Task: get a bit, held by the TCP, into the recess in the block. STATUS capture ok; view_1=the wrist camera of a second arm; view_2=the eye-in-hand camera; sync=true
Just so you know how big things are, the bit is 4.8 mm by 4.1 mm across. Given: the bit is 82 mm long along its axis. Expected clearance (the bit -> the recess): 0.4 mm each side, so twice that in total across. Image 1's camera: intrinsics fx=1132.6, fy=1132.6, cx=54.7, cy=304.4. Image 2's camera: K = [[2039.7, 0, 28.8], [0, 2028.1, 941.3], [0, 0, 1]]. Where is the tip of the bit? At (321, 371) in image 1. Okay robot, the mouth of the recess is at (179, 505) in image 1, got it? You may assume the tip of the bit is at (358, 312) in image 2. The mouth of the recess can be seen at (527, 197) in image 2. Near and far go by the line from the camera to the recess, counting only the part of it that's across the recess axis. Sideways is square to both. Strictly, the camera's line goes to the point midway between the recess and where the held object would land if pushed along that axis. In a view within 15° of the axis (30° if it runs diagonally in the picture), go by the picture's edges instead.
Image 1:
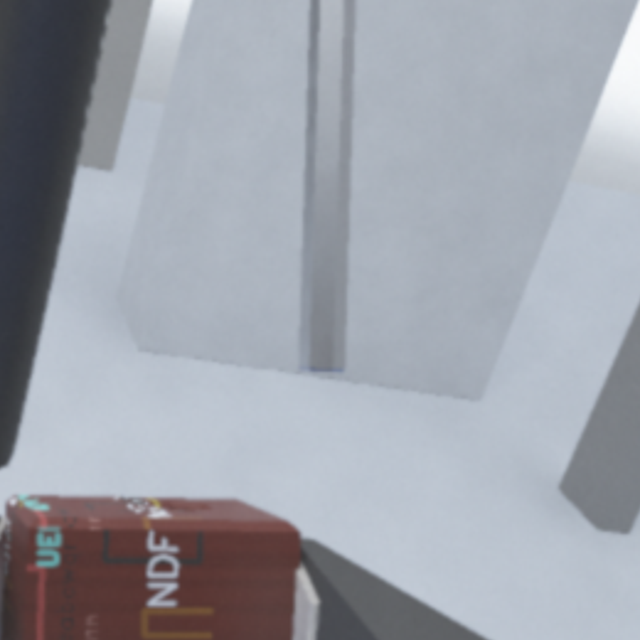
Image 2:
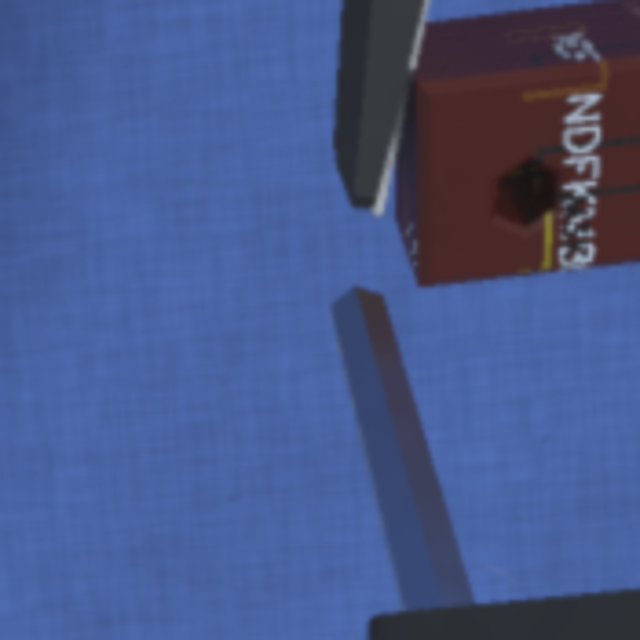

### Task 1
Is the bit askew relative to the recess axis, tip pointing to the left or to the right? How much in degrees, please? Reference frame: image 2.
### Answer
0 deg
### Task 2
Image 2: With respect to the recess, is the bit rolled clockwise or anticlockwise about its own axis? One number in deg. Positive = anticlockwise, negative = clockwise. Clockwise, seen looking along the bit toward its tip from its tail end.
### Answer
5
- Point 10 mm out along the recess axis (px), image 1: (183, 405)
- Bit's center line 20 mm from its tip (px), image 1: (327, 180)
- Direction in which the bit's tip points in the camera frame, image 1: [-0.04, 1.00, -0.04]
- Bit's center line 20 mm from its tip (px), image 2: (389, 427)
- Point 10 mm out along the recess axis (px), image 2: (549, 243)
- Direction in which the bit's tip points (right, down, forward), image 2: [0.01, -0.64, 0.76]
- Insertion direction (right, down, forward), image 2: [0.01, -0.64, 0.76]
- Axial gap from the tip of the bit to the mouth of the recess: 1.39 cm
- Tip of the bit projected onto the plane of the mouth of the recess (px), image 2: (339, 245)
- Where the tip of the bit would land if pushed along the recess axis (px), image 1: (317, 505)
